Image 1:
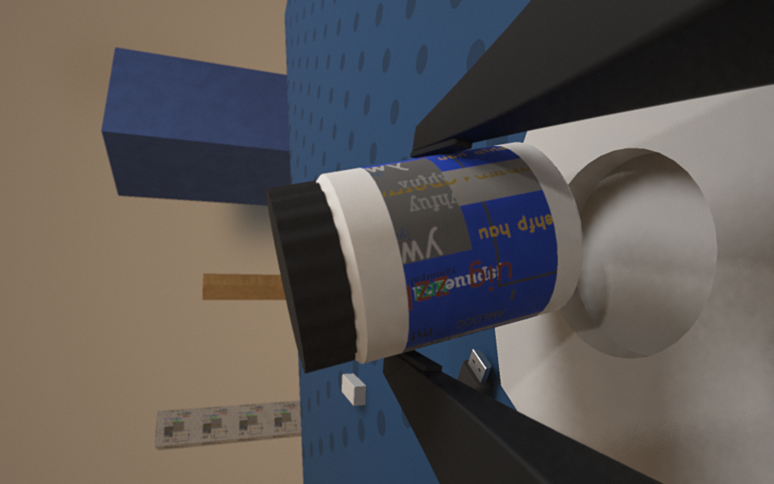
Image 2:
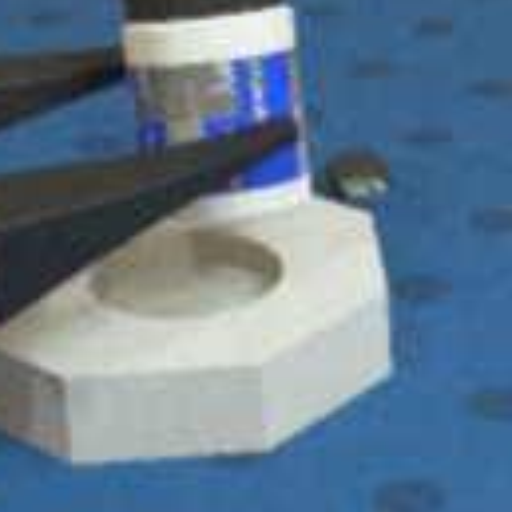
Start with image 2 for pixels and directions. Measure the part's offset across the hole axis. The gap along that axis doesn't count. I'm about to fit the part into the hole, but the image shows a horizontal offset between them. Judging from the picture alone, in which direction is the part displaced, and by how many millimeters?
Right, 13.6 mm.
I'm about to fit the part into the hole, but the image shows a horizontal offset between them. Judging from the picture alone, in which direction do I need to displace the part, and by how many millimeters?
Left, 13.6 mm.
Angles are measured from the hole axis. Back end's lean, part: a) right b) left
b
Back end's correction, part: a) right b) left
a
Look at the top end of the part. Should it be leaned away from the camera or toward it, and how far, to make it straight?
Toward the camera, 15 degrees
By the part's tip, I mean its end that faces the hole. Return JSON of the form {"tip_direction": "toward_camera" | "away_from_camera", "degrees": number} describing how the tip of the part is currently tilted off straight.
{"tip_direction": "toward_camera", "degrees": 15}
